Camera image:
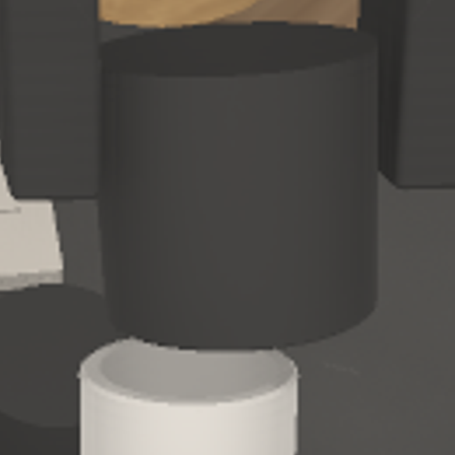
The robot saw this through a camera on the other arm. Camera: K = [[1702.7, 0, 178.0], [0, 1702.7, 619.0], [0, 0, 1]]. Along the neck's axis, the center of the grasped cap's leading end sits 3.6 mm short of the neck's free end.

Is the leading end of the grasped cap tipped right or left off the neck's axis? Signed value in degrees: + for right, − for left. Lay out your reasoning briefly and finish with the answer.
Leading end at (240, 306)
20 mm back along its center line: (233, 90)
If it were straight, that would be at (246, 89)
The difference has a component of 13.8 px left
At about 11.2 px/mm, that's 13.8 / 11.2 = 1.2 mm
Its back end leans asin(1.2 / 20) = 3° that way, so its leading end points right
Answer: 3
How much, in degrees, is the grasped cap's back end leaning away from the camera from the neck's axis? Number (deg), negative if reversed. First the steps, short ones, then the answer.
If it were straight, the grasped cap would be seen about 72° from end-on
It's seen about 72° from end-on
Its back end leans 72 - 72 = 0°
Answer: 0
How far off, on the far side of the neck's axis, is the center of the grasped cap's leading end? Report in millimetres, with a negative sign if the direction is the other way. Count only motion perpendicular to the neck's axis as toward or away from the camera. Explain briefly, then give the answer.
Leading end at (240, 306), neck at (188, 366)
Gap along the axis ≈ 3.6 mm
Pushed straight on, it lands at (239, 342)
Its miss has a component of 25.0 px away from the camera
Scale that way ≈ 3.54 px/mm
Offset = 25.0 / 3.54 = 7.1 mm
Answer: 7.1
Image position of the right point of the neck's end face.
(293, 368)
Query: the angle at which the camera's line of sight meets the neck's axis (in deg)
70 deg
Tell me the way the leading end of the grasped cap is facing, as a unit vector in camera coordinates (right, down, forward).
[0.05, 0.88, 0.48]
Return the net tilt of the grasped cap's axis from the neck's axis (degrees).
4 deg
